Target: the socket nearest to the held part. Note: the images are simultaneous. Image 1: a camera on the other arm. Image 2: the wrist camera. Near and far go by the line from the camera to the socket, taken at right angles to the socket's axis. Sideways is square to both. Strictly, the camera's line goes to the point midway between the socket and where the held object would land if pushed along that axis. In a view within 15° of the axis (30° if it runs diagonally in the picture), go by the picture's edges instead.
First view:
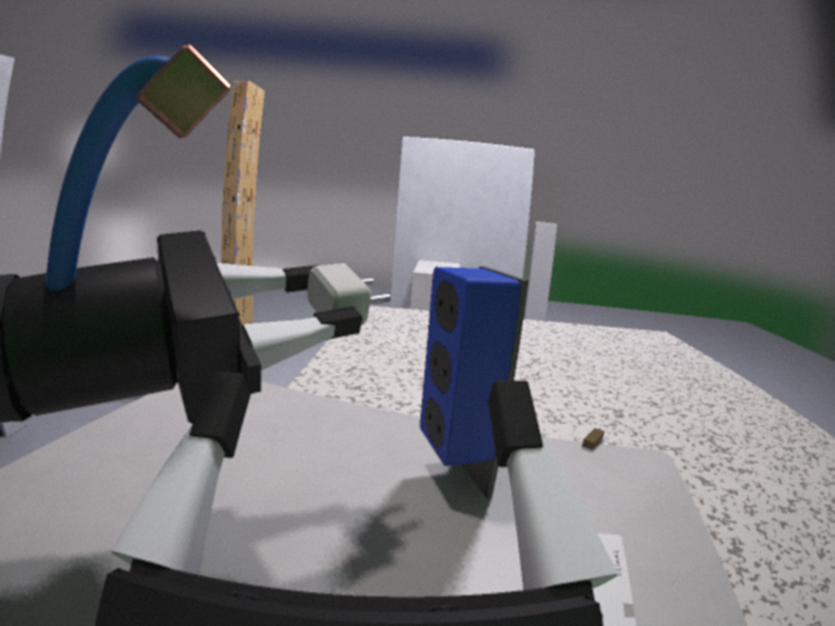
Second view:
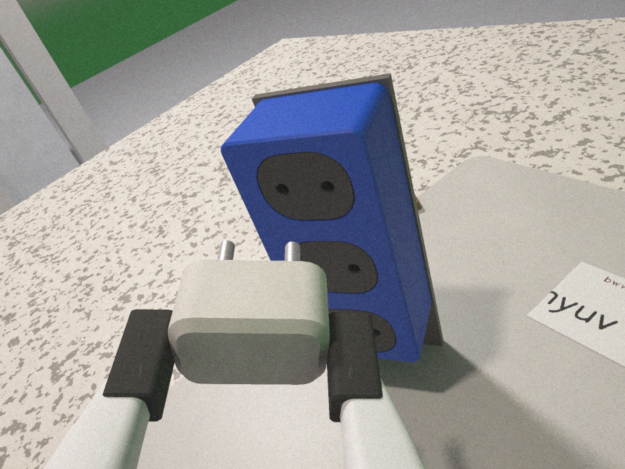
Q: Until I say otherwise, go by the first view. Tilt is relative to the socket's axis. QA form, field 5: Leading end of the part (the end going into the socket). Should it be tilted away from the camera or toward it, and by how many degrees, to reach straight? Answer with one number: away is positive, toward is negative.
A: -18.6°
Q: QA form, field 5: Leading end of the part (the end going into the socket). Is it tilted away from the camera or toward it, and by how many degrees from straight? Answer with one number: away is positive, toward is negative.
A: 18.6°
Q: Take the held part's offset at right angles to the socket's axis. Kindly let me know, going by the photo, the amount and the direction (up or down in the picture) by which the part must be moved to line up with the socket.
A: Down, 9.4 mm
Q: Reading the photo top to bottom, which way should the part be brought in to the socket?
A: Toward the bottom
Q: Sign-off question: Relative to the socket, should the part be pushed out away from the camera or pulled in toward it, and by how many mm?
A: Out away from the camera, 7.8 mm
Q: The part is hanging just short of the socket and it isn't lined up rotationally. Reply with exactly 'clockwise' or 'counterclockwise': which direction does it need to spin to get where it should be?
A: counterclockwise
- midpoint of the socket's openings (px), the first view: (445, 306)
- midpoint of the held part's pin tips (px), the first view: (380, 289)
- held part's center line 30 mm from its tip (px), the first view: (334, 296)
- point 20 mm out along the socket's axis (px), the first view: (416, 305)
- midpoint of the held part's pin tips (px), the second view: (260, 245)
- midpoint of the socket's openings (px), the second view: (304, 188)
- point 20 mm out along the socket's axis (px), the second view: (285, 222)
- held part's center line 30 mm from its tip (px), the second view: (252, 327)
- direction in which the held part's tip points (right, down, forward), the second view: [-0.02, -0.66, 0.75]
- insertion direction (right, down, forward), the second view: [0.32, -0.65, 0.69]
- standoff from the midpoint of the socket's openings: 44.3 mm
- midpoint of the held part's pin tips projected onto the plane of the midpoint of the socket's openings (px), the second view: (309, 163)
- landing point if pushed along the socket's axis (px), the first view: (450, 291)
